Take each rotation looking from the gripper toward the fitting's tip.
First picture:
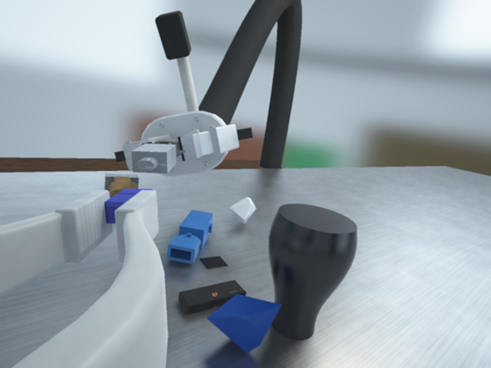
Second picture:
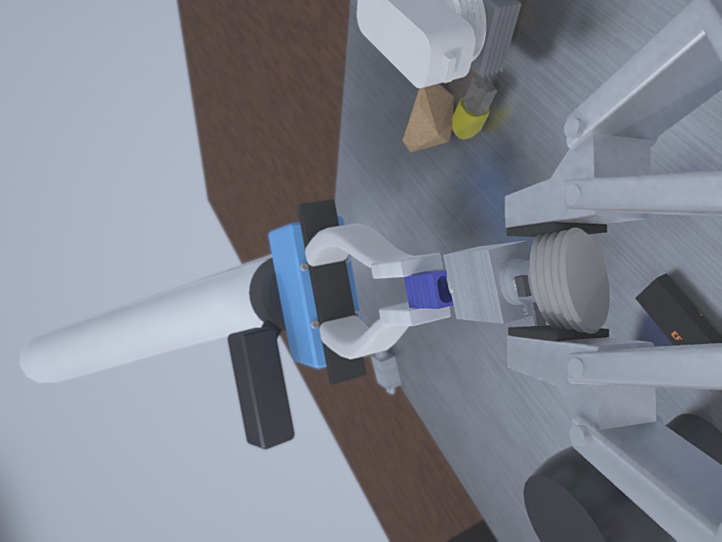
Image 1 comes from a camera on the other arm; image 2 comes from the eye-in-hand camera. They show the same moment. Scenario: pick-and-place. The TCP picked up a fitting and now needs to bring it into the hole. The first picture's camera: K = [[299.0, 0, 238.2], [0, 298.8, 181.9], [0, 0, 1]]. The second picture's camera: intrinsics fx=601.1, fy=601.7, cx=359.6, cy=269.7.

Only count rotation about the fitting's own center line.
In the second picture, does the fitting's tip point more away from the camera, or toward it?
away

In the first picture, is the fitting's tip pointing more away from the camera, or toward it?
toward

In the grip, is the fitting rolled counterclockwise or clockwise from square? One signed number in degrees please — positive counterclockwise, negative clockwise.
12

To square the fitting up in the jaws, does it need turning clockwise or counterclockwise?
clockwise
